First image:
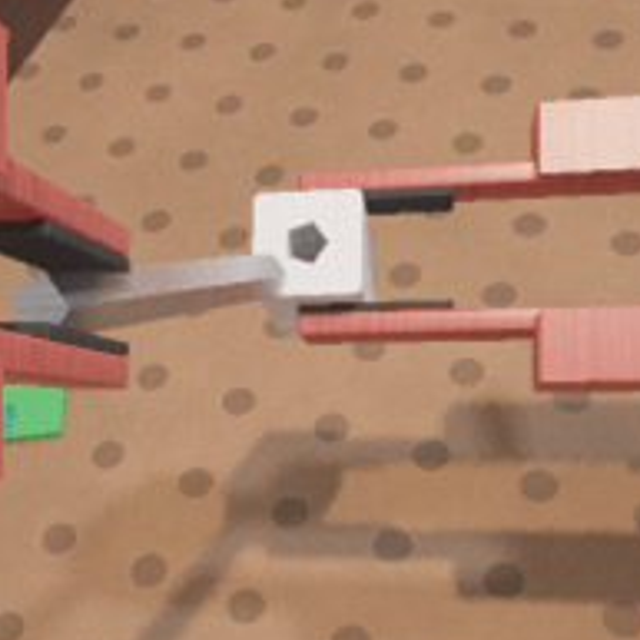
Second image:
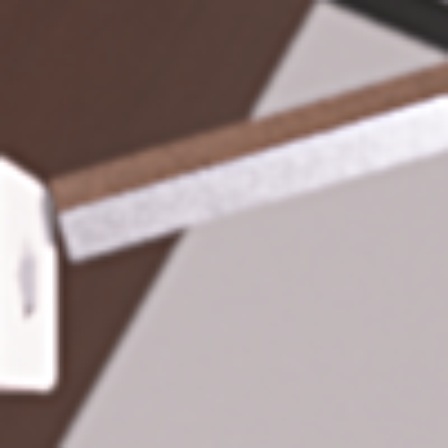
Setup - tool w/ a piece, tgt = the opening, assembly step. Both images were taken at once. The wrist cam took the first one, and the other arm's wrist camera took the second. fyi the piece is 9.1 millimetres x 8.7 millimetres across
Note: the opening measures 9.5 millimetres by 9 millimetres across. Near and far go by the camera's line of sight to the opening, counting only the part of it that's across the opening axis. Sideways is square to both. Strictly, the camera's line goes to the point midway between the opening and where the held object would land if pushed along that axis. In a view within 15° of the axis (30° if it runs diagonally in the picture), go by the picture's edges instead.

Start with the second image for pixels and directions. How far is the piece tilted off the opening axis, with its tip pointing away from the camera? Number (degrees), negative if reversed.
-13
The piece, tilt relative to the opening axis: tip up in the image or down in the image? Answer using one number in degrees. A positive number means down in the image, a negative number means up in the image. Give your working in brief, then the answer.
Tip at (60, 223)
30 mm back along its center line: (321, 144)
If it were straight, that would be at (335, 214)
The difference has a component of 72.4 px up in the image
At about 9.37 px/mm, that's 72.4 / 9.37 = 7.7 mm
Its rear end leans asin(7.7 / 30) = 15° that way, so its tip points down in the image
Answer: +15
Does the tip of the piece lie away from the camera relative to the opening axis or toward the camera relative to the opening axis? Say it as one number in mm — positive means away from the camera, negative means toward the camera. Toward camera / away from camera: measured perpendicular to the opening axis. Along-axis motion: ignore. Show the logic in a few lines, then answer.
The second image: tip at (60, 223), opening at (28, 279)
The first image: tip at (266, 275), opening at (306, 242)
Let g be the gap along the axis, d the offset away from the second image's camera, and s the offset downward in the second image
s ≈ -6.0 mm
In the second image it looks 3.8 mm out along the axis: 0.97 g + 0.26 d = 3.8
In the first image it looks -10.2 mm across the axis (right is positive): -0.95 d + 0.31 s = -10.2
Solving: g = 1.6 mm, d = 8.8 mm
Answer: +8.8
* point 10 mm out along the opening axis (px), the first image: (299, 228)
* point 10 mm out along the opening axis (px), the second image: (120, 277)
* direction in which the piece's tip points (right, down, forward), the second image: [-0.96, 0.28, 0.03]
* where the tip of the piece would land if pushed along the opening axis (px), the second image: (46, 223)
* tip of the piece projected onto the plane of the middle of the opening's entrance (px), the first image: (268, 277)
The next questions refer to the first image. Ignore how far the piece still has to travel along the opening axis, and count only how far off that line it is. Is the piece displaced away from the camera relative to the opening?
No
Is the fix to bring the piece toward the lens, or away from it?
Away from the lens, 2.2 mm.
